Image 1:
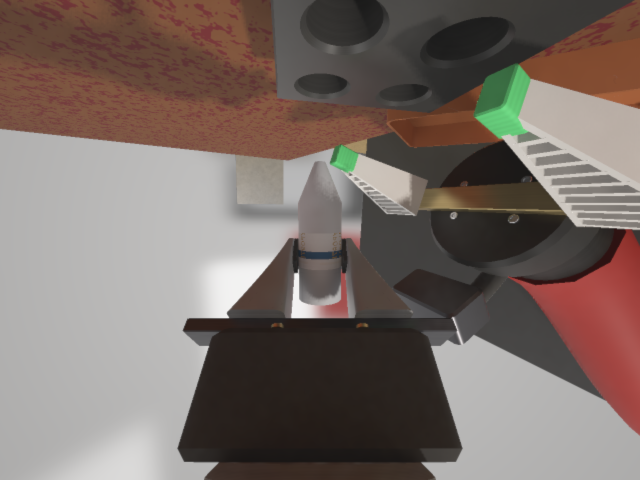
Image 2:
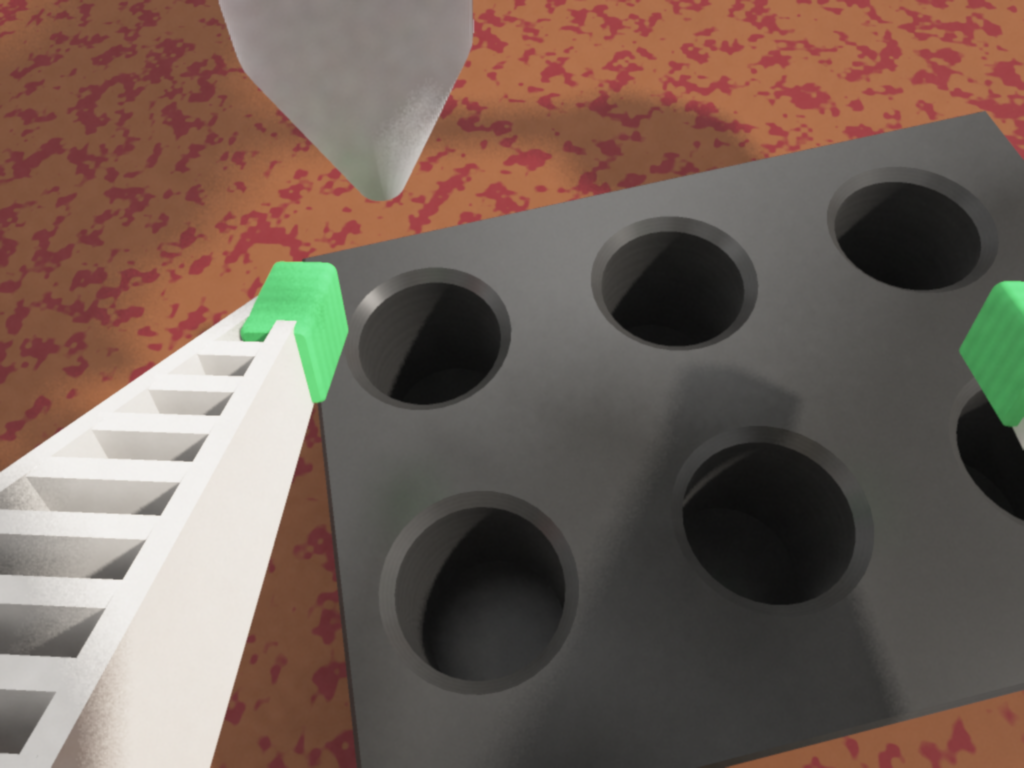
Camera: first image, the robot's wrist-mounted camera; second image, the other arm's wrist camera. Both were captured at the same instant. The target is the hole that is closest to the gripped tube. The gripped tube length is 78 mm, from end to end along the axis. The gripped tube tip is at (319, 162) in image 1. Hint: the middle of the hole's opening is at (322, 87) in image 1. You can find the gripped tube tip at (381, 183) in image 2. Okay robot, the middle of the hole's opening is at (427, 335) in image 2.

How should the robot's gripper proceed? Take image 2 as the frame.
Tilt the gripped tube's tail end 5° left, pivoting on its tip. Then slide it straight in.
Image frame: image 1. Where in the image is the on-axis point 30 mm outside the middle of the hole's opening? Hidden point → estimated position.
(320, 147)
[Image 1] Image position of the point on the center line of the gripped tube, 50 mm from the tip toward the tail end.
(319, 250)
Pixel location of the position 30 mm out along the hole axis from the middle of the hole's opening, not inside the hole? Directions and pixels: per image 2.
(393, 223)
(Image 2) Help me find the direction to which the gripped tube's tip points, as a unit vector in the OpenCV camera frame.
[-0.04, 0.48, 0.88]
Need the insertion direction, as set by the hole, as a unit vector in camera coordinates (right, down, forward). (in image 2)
[0.06, 0.47, 0.88]
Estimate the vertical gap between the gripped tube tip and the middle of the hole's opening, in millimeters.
37.9 mm
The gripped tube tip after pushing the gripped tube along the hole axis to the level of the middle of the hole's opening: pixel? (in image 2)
(427, 334)
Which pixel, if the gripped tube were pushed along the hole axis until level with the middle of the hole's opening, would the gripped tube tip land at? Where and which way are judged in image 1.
(322, 87)
